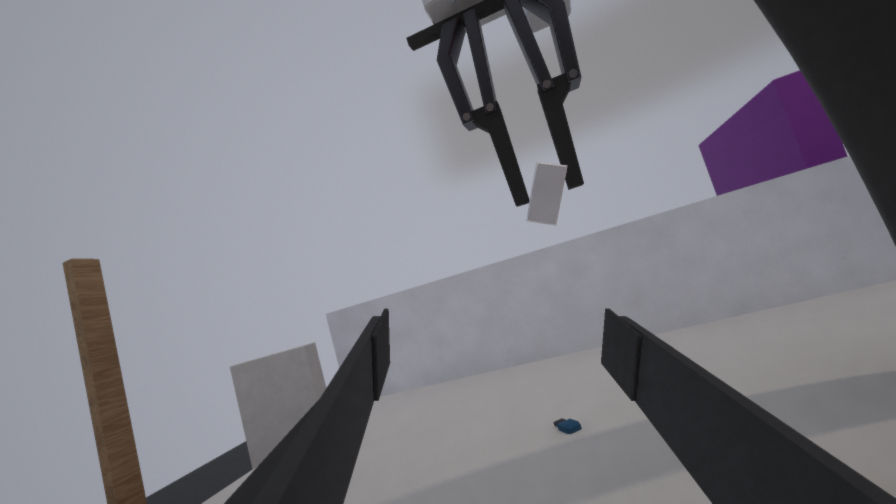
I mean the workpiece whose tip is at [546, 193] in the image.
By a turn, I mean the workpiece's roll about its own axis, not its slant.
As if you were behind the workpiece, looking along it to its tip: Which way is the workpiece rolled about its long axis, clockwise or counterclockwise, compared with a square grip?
Counterclockwise
